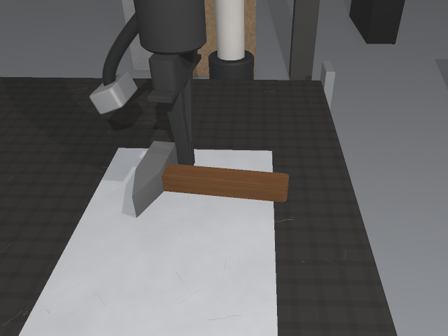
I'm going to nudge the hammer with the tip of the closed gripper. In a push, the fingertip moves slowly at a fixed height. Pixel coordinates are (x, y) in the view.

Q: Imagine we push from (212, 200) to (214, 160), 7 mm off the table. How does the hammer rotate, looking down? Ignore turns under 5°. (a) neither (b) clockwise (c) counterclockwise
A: c
